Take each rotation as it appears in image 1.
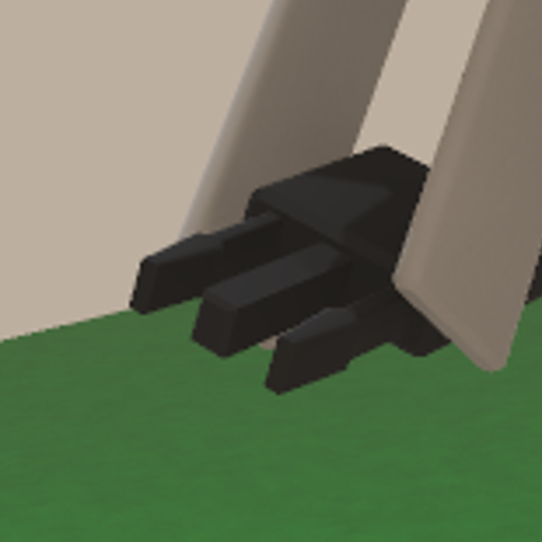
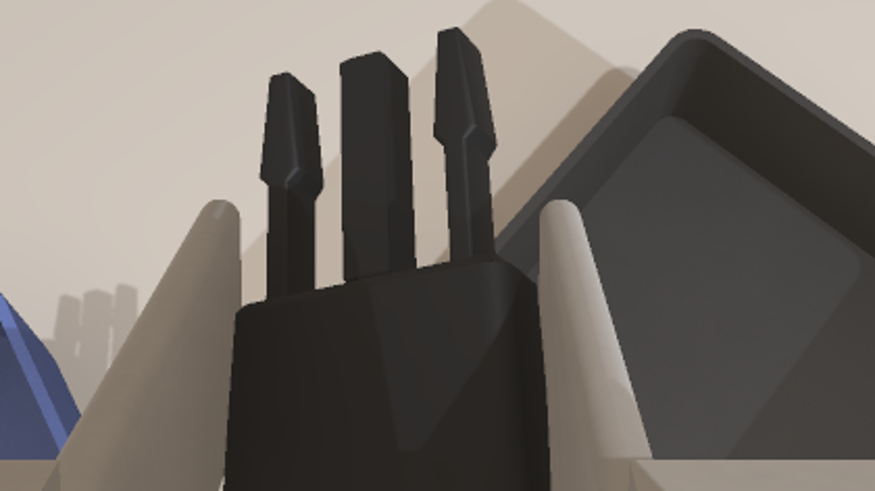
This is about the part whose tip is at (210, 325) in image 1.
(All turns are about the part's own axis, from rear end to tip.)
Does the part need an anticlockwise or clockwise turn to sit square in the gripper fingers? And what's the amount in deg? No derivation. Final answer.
24° anticlockwise
